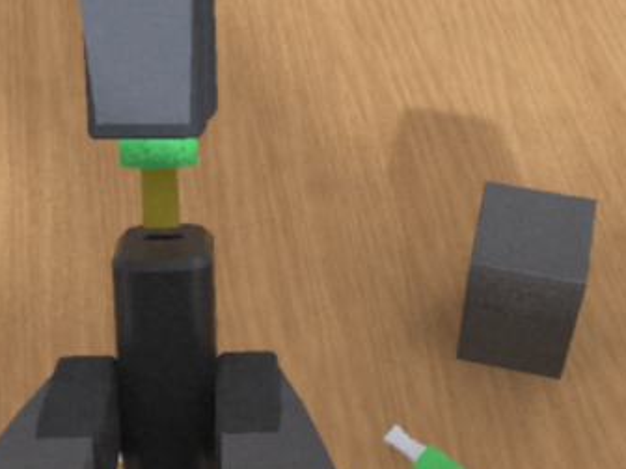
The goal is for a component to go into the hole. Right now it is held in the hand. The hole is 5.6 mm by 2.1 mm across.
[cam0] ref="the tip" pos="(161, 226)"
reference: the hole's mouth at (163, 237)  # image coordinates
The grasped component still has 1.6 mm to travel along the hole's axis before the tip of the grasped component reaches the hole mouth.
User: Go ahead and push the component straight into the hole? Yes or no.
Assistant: Yes. It's lined up and straight, so guide it straight in.
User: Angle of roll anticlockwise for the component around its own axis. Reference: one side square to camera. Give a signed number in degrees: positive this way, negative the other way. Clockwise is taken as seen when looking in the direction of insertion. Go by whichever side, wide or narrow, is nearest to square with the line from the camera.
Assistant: -4
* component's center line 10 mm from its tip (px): (158, 153)
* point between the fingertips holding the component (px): (156, 124)
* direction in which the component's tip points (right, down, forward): [0.02, 0.97, 0.26]
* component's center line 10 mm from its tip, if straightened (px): (158, 153)
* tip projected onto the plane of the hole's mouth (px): (161, 237)
